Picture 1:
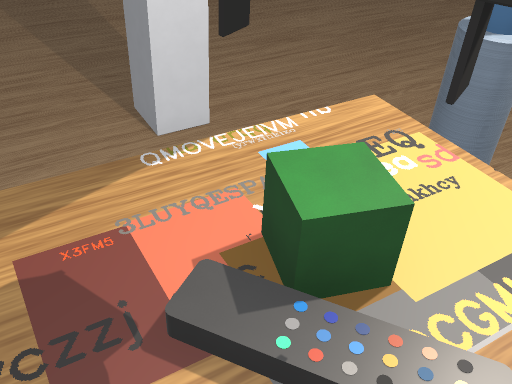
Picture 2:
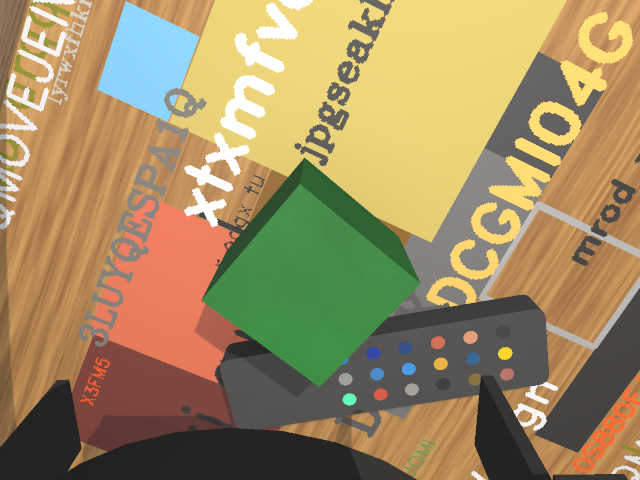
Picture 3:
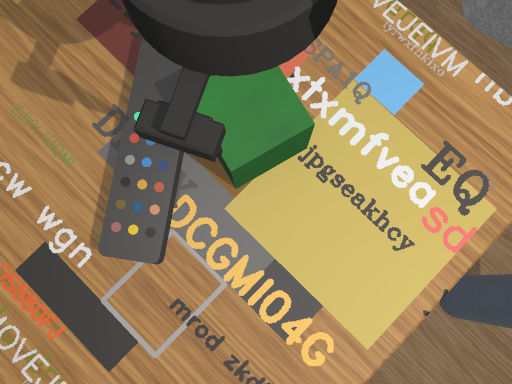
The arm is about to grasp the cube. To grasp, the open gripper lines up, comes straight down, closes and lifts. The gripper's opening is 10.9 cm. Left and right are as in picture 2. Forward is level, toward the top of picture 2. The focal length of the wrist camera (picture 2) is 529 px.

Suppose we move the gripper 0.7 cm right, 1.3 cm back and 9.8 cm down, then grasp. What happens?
It slips out as the fingers close.
